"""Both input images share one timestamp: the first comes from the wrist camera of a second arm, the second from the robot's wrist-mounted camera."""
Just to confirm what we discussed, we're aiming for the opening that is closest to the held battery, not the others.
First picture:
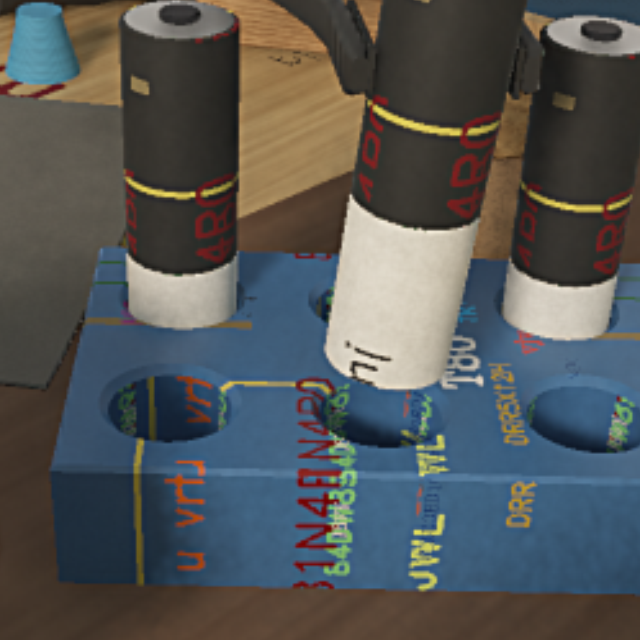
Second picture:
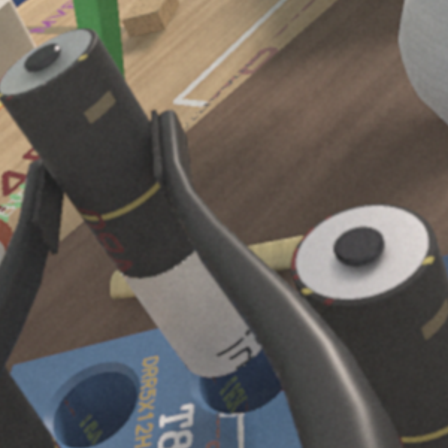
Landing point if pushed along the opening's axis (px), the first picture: (381, 406)
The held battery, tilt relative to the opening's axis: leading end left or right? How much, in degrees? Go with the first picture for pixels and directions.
5.1° left
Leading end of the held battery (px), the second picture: (225, 337)
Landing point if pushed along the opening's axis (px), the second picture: (241, 369)
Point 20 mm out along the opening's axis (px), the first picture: (390, 292)
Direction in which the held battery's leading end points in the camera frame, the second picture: [0.47, 0.77, 0.43]
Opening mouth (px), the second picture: (241, 368)
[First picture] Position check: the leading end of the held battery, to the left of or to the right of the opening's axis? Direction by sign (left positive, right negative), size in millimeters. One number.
-0.1
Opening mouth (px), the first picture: (381, 406)
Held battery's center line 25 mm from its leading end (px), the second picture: (164, 243)
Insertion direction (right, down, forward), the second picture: [0.39, 0.81, 0.44]
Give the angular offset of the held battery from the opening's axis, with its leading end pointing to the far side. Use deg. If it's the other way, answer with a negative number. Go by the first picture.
-1.1
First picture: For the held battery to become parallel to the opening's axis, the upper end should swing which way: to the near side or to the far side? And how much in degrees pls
1.1° to the near side
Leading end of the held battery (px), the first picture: (385, 357)
